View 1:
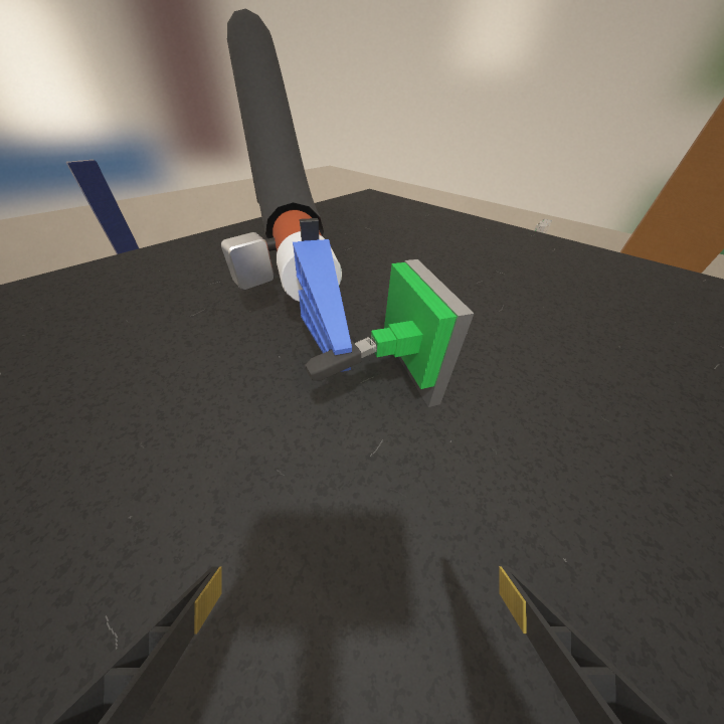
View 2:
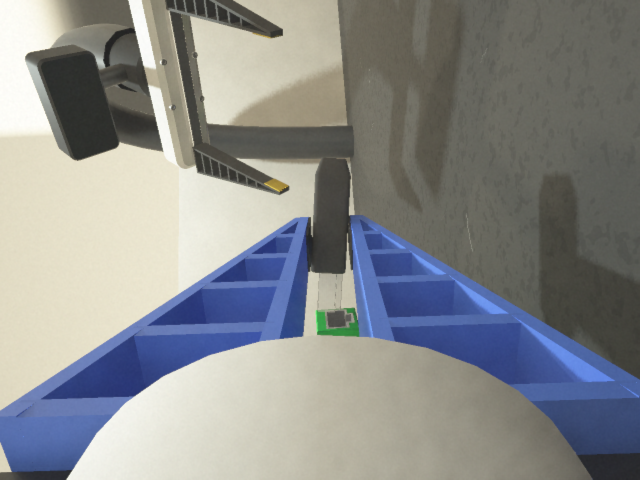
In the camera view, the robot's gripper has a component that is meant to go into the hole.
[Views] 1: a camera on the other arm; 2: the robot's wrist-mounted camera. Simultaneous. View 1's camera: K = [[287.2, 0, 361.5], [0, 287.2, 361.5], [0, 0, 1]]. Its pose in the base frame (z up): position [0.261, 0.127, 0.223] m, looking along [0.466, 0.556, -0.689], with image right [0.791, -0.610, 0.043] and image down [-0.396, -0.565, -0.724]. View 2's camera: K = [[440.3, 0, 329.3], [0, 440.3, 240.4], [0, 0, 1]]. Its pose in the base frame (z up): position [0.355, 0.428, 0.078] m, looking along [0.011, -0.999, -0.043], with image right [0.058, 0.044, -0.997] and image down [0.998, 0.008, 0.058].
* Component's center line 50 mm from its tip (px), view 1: (316, 369)
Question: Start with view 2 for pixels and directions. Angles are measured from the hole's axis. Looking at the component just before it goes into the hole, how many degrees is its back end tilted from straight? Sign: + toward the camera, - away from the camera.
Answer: -13°
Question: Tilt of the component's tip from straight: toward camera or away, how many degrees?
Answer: Toward, 13°
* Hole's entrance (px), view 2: (336, 318)
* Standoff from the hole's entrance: 2.7 mm
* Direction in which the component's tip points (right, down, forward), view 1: [0.86, -0.40, 0.32]
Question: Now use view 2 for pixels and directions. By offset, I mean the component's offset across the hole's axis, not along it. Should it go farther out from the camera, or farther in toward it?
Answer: Farther in toward the camera, 3.8 mm.
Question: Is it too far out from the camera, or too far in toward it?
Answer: Too far out from the camera, 3.8 mm.
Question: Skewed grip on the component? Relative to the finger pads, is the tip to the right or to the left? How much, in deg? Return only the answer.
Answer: Left, 5°
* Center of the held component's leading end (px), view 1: (372, 344)
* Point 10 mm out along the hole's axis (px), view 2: (335, 295)
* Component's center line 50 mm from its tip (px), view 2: (332, 176)
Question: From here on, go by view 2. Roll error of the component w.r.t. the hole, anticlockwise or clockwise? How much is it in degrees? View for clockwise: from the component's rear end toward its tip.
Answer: Clockwise, 3°
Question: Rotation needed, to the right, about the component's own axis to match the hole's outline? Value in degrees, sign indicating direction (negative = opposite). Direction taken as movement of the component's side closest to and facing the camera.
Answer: 3
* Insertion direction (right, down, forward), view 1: [0.95, -0.18, 0.25]
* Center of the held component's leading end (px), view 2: (326, 308)
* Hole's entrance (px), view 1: (374, 344)
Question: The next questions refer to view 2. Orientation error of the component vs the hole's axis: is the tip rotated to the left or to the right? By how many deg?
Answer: Left, 5°
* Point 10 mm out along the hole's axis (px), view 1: (362, 346)
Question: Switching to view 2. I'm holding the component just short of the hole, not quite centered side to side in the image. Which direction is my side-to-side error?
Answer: Leftward.
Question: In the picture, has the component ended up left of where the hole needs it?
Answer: Yes
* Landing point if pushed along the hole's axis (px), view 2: (326, 314)
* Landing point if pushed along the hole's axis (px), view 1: (376, 343)
